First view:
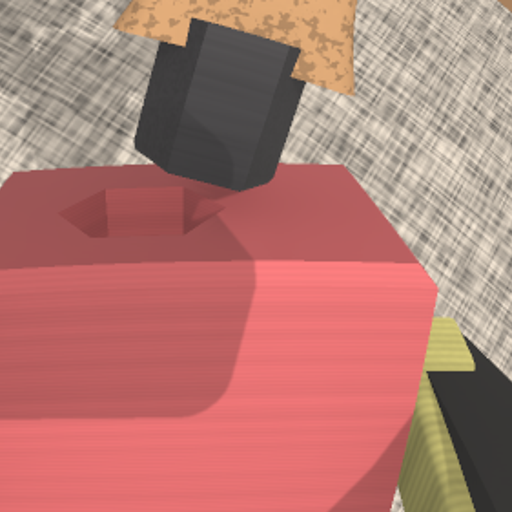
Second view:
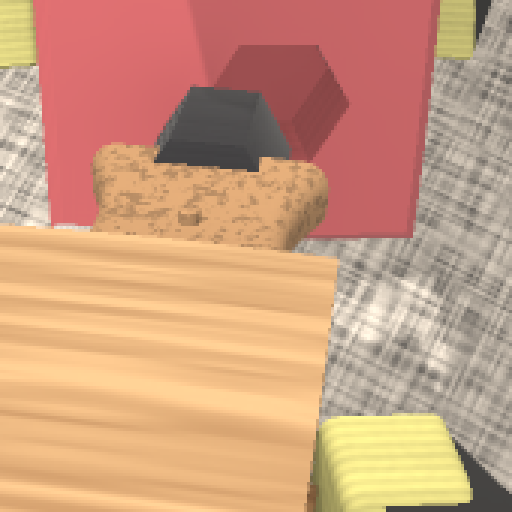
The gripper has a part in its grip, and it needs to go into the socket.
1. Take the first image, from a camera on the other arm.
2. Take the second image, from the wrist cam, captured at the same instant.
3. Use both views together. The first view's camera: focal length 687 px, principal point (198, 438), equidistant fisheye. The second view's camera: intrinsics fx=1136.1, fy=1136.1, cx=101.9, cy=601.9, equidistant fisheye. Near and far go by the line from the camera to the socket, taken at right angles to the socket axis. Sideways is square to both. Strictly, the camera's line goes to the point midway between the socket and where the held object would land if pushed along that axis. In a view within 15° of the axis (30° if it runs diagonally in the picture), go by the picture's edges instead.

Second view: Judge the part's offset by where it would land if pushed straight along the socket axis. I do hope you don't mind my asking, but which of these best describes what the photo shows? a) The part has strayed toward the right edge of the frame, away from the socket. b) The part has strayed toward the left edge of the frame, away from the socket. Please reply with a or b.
b

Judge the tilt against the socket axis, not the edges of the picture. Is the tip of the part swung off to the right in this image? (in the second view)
Yes.

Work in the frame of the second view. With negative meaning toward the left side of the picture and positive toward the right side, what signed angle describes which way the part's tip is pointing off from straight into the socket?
+14.9°
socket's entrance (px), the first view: (140, 209)
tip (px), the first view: (202, 165)
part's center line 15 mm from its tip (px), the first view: (242, 33)
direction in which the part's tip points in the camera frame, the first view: [-0.27, 0.76, 0.59]
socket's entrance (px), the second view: (276, 105)
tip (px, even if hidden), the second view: (225, 139)
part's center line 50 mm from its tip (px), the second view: (138, 397)
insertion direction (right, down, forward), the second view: [-0.05, -0.74, 0.67]
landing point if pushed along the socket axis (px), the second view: (220, 125)
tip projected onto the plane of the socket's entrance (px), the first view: (202, 200)

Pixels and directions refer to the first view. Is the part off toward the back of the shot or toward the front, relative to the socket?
Toward the back

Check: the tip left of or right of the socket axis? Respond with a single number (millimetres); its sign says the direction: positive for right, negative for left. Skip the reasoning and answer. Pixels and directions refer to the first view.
6.6

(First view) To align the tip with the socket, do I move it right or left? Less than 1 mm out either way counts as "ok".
left
